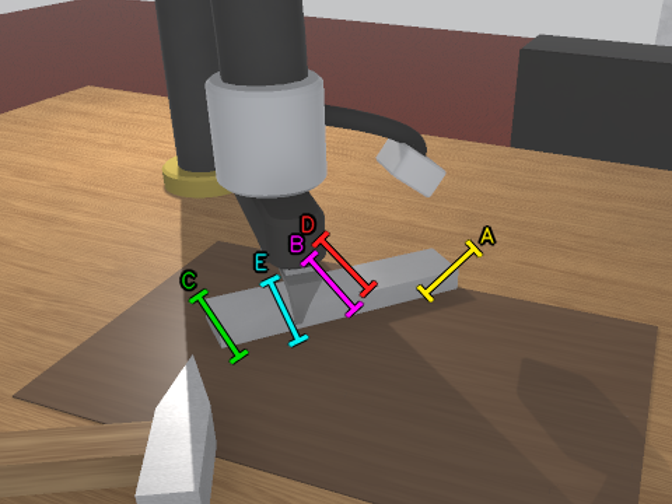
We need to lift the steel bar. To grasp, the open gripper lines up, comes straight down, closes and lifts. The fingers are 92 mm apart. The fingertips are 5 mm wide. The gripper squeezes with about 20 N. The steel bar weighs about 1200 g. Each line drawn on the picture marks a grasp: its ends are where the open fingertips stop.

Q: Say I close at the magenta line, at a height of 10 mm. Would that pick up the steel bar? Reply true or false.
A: true
